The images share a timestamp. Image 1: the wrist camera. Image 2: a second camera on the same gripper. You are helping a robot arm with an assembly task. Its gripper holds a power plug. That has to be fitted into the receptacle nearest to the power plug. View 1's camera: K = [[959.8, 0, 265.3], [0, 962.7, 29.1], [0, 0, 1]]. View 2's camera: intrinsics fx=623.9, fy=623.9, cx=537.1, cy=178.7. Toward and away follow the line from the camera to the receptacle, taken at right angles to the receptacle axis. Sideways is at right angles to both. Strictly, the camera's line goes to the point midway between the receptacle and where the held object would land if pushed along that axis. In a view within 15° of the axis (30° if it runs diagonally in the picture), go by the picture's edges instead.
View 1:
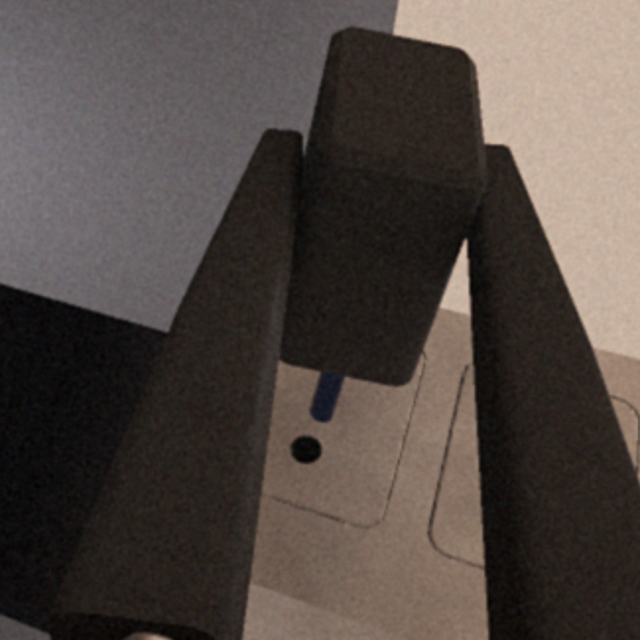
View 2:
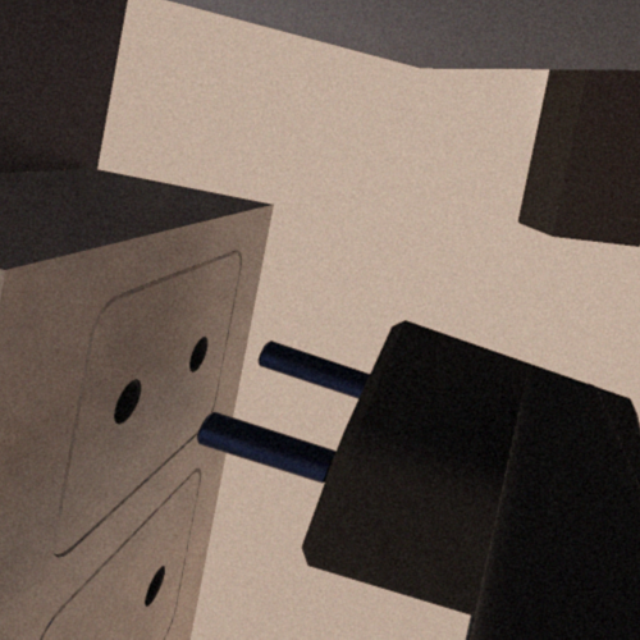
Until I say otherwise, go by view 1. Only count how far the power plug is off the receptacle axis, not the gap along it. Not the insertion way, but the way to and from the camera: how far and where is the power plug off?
0.9 mm too far from the camera
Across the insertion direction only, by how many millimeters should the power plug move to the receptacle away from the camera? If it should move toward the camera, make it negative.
-0.9 mm
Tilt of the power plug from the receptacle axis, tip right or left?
Left
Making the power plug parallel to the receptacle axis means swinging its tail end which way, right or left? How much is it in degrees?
9° left
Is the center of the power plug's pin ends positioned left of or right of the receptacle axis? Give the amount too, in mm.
0.4 mm right
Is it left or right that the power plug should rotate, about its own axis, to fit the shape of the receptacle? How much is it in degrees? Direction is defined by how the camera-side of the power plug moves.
13° left
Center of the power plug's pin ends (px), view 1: (324, 367)
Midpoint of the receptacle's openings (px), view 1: (321, 406)
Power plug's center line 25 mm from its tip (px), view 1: (352, 274)
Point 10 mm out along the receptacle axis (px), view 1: (322, 371)
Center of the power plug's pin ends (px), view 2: (236, 385)
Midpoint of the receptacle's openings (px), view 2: (167, 375)
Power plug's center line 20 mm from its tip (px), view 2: (363, 427)
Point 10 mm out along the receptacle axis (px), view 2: (234, 387)
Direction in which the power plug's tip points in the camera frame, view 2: [-0.93, -0.35, -0.10]
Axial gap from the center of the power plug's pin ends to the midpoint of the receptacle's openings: 9.8 mm
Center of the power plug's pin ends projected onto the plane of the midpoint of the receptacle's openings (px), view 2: (170, 373)
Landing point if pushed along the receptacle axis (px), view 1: (323, 401)
